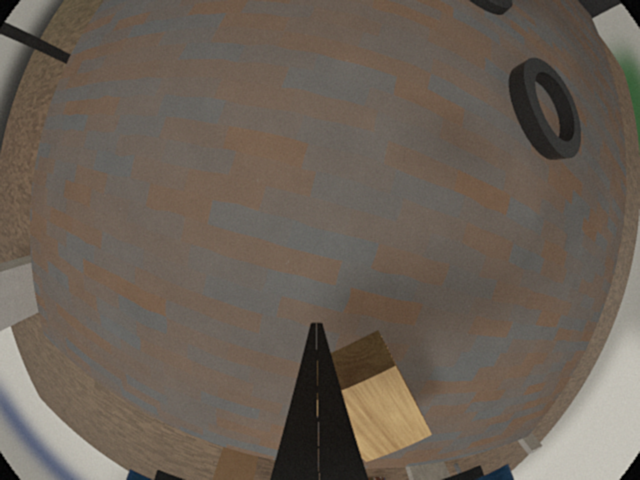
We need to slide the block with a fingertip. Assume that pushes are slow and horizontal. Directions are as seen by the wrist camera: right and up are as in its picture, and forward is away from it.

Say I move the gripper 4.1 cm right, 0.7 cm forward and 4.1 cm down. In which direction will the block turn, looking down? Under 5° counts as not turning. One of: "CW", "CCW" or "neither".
CW

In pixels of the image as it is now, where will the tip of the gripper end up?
(375, 372)

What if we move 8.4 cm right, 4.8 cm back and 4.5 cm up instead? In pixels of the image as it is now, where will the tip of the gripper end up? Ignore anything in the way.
(490, 258)

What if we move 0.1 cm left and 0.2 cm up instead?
(314, 323)

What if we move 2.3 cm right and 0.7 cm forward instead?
(351, 321)
